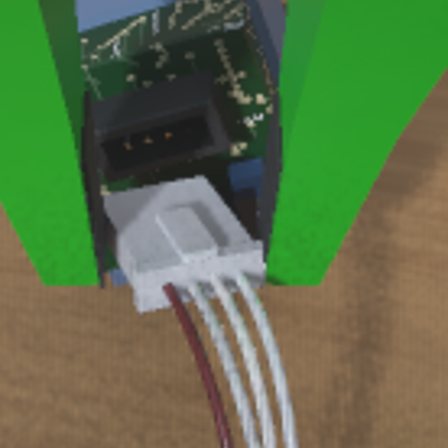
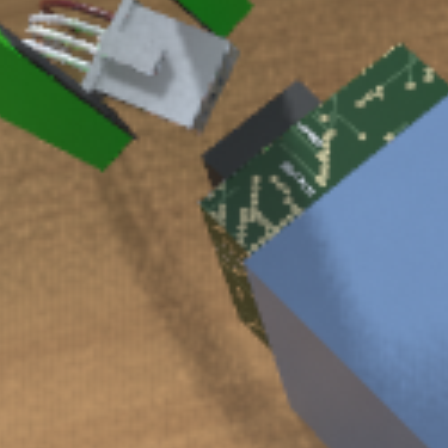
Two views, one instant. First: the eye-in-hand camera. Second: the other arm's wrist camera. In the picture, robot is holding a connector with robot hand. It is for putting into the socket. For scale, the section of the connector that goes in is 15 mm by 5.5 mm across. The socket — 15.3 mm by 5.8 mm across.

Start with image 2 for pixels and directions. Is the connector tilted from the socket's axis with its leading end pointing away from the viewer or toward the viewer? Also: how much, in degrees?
away, 6°
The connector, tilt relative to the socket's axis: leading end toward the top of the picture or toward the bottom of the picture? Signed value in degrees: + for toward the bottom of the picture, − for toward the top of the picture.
-19
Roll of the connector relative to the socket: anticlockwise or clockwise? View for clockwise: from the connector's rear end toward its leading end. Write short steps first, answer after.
Across its leading end, its midline runs from (196, 132) to (237, 46)
Matched to the socket, that would run from (192, 126) to (240, 53)
So it's rolled about 19° clockwise
Final answer: clockwise
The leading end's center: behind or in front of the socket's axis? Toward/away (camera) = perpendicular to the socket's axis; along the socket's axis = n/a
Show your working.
Image 2: leading end at (216, 89), socket at (252, 132)
Image 1: leading end at (150, 201), socket at (157, 143)
Let g be the gap along the axis, d the offset away from image 2's camera, and s the offset downward in image 2
s ≈ -1.0 mm
In image 2 it looks 8.9 mm out along the axis: 0.88 g - 0.47 d = 8.9
In image 1 it looks 8.3 mm out along the axis: 0.57 g + 0.82 d - 0.07 s = 8.3
Solving: g = 11.3 mm, d = 2.2 mm
Final answer: behind
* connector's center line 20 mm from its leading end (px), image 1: (201, 277)
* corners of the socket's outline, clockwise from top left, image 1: (99, 143), (203, 114), (215, 144), (114, 172)
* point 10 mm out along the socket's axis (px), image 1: (156, 183)
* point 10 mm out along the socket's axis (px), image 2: (212, 93)
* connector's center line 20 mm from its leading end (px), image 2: (111, 47)
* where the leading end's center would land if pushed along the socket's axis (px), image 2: (261, 132)
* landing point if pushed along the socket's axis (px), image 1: (151, 155)
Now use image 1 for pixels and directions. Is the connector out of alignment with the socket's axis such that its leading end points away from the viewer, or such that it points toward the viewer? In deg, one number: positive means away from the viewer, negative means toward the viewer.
8
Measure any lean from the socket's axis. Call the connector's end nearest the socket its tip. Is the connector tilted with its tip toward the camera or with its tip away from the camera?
It's tilted 8° with its tip away from the camera.
